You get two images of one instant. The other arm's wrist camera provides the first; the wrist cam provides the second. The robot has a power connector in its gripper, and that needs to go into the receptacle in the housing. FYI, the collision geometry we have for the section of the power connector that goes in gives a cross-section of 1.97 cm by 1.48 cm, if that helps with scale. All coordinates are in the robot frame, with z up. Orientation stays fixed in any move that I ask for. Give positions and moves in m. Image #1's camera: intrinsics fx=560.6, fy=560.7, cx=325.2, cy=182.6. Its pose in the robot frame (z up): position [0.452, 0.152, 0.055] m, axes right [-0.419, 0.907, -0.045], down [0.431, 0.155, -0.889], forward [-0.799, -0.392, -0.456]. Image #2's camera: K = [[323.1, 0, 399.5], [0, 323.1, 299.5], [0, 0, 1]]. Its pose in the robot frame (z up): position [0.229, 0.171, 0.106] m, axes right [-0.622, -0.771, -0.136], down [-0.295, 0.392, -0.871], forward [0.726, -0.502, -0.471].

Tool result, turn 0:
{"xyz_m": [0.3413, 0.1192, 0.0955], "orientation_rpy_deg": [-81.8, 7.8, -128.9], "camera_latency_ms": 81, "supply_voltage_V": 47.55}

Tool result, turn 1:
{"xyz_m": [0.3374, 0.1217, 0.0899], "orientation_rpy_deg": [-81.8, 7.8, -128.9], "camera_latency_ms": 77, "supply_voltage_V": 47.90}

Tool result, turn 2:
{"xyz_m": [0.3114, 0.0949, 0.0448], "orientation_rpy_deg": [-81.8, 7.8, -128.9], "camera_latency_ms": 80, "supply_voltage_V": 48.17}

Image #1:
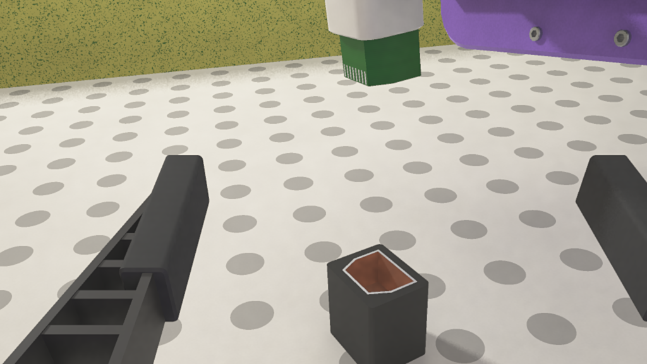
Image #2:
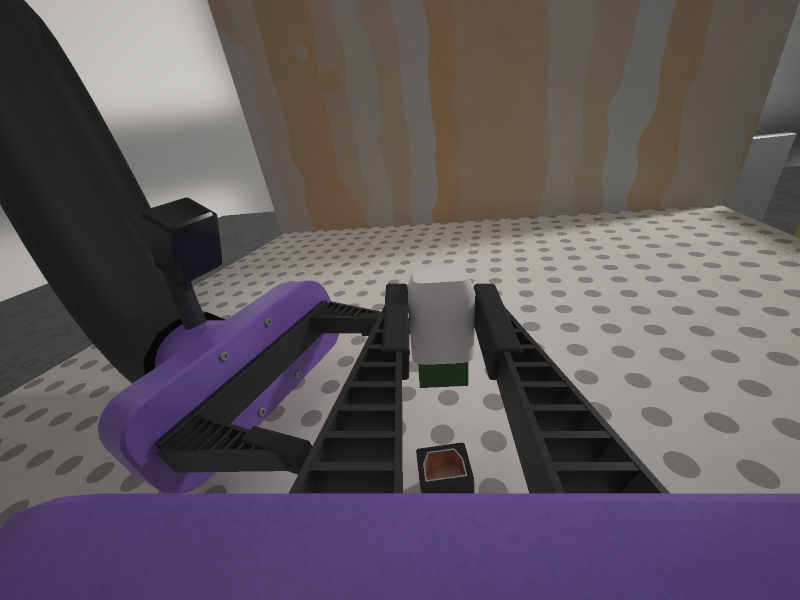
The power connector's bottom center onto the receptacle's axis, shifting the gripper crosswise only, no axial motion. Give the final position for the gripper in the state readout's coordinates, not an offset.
[0.3163, 0.0956, 0.0448]

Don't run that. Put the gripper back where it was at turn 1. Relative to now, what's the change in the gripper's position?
[0.0260, 0.0268, 0.0451]

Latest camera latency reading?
80 ms
